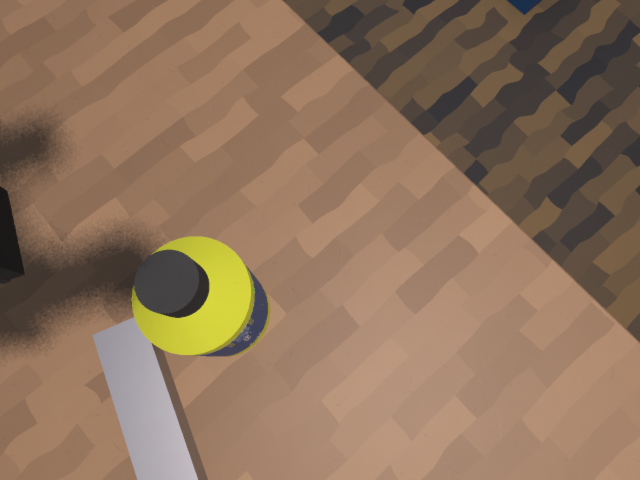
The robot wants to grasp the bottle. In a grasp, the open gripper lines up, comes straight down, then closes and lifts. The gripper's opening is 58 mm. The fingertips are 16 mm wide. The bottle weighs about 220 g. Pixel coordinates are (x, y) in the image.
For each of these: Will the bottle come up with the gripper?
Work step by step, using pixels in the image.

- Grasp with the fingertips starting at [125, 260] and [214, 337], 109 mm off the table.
Way in: clear.
The fingers overlap it by 21 mm from their tips.
Width at the pads: 28 mm
Once gripped, the pads press on it head-on.
Weight: about 220 g
Center of mass: [208, 302], 7 mm horizontally from the middle of where it's gripped
The pads can hold that.
Answer: Yes.
